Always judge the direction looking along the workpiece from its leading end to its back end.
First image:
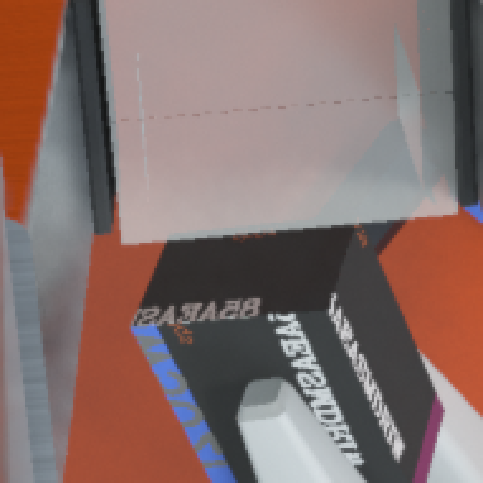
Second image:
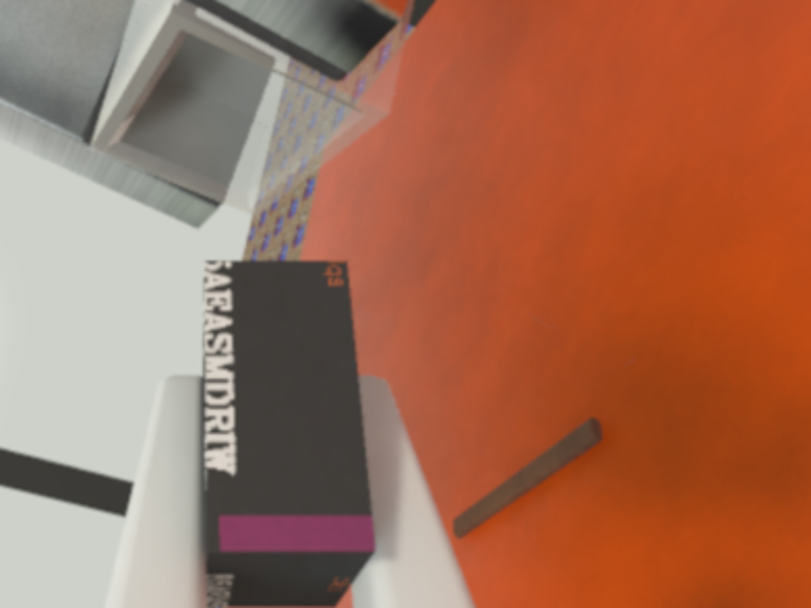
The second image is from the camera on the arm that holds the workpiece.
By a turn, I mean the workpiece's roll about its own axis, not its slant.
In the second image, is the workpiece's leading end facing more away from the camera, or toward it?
Away
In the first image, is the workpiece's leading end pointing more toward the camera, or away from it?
Toward
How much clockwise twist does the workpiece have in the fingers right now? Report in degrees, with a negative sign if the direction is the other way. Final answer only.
0.0
